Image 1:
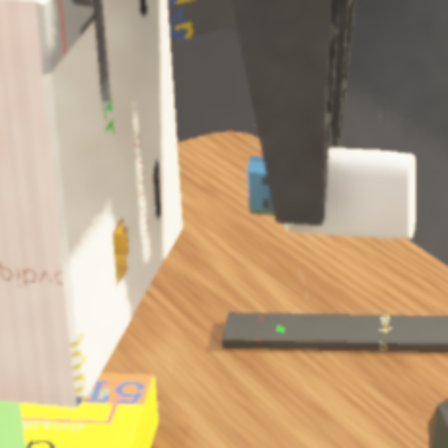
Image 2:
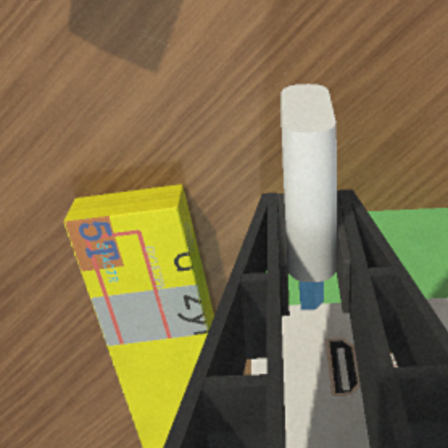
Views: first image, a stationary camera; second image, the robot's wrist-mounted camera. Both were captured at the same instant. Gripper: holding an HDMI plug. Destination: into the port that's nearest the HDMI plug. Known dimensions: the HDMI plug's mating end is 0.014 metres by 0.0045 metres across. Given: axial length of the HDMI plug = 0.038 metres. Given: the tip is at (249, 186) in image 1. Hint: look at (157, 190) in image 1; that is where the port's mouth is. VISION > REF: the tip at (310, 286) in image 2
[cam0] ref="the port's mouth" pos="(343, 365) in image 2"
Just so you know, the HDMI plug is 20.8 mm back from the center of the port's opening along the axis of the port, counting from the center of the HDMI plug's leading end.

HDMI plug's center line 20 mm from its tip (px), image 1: (333, 192)
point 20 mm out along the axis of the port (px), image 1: (240, 196)
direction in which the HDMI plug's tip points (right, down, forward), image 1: [-0.97, -0.07, 0.24]
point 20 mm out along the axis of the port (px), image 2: (344, 290)
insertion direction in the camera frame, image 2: [0.03, 0.89, 0.45]
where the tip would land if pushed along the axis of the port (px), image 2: (312, 364)
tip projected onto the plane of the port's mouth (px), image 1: (164, 181)

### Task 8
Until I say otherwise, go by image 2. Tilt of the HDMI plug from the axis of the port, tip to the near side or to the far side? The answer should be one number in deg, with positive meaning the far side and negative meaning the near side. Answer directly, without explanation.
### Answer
0

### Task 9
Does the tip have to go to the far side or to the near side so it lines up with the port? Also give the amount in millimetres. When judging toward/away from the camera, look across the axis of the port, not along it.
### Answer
0.2 mm to the near side

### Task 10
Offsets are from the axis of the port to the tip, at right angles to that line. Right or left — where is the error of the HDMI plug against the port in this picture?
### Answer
Left

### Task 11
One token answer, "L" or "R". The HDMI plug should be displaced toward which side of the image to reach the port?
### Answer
R
